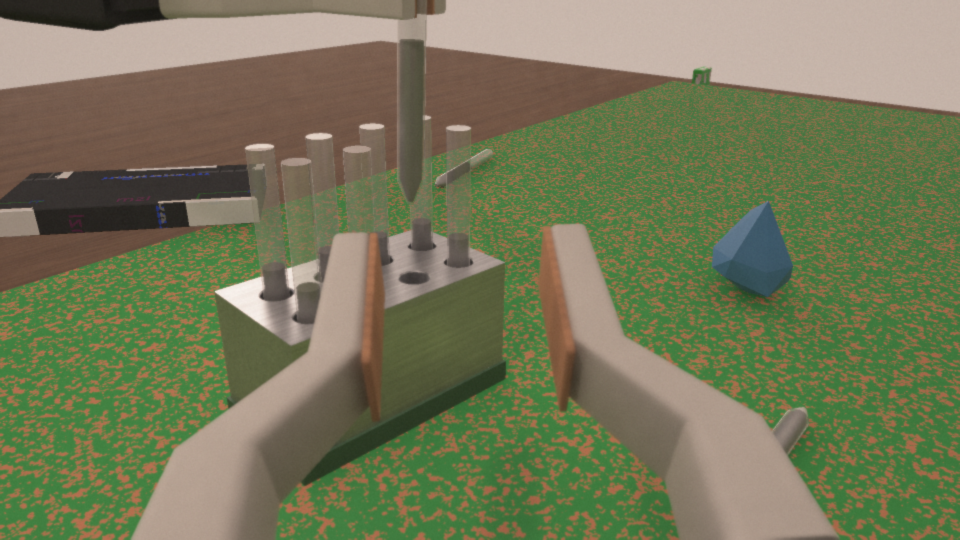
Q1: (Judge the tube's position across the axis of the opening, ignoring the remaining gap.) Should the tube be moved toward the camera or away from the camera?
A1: away from the camera

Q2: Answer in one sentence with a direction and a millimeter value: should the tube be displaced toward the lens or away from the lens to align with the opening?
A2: It should be displaced 9.0 mm away from the lens.

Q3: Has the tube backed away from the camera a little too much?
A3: No

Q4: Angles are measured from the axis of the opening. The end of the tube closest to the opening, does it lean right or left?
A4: It leans left.

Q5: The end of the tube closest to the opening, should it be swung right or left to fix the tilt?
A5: It should be swung right.

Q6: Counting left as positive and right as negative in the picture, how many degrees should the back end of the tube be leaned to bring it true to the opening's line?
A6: 2°

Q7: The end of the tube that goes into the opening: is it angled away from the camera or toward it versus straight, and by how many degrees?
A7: Toward the camera, 2°

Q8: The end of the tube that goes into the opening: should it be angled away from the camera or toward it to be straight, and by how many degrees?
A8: Away from the camera, 2°
